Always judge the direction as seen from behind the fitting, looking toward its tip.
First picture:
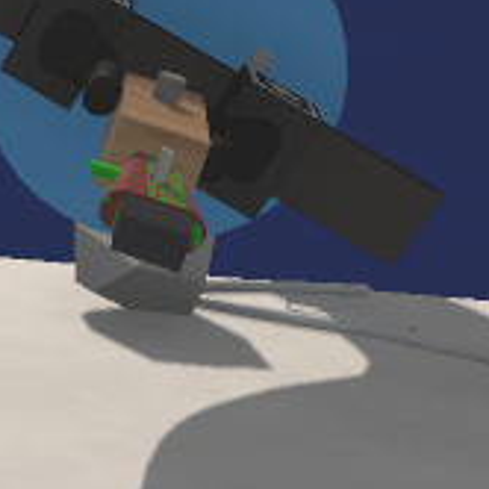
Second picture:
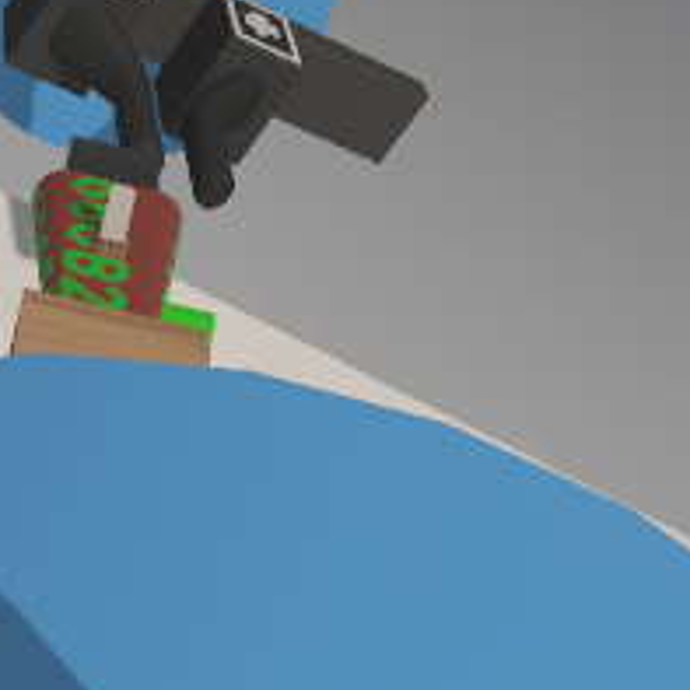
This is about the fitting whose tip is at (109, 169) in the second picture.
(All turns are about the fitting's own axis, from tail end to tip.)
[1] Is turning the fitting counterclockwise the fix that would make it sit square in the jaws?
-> Yes

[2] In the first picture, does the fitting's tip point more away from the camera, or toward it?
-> Toward
